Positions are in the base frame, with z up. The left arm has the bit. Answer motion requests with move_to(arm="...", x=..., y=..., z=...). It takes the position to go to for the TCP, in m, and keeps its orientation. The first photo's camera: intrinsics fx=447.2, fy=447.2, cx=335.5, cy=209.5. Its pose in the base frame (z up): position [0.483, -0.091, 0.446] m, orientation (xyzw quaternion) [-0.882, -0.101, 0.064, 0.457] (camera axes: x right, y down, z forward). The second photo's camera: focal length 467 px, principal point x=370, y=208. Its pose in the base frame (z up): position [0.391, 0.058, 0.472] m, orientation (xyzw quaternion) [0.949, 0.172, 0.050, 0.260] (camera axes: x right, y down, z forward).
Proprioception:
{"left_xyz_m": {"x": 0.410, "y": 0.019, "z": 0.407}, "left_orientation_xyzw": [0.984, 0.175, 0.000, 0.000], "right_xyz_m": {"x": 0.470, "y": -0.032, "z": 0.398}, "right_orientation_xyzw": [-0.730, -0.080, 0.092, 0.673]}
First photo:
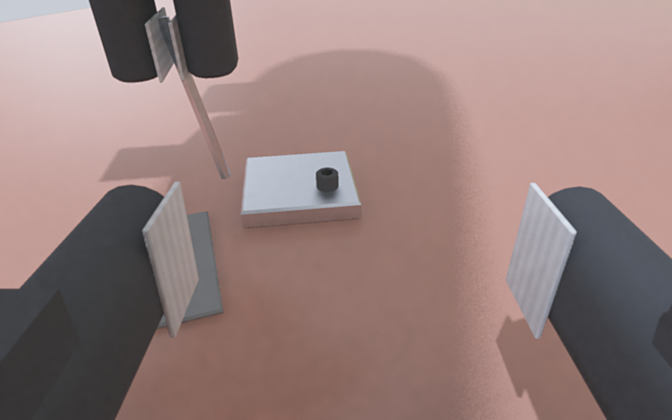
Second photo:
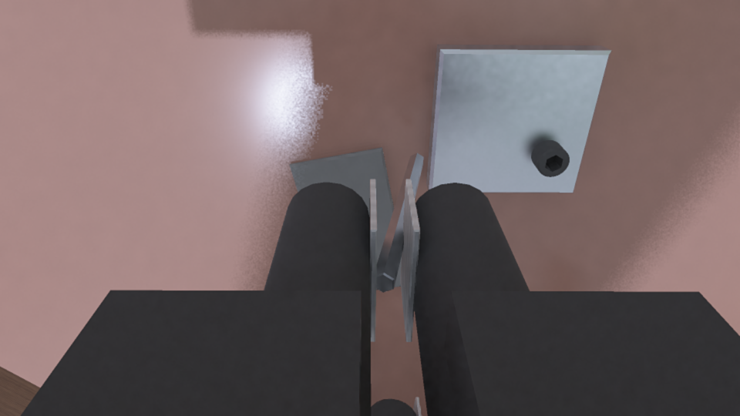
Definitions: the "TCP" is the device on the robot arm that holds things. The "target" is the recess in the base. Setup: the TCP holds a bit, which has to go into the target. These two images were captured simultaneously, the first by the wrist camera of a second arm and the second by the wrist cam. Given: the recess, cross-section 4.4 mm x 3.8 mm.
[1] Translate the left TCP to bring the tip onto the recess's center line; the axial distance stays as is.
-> move_to(arm="left", x=0.441, y=0.029, z=0.407)
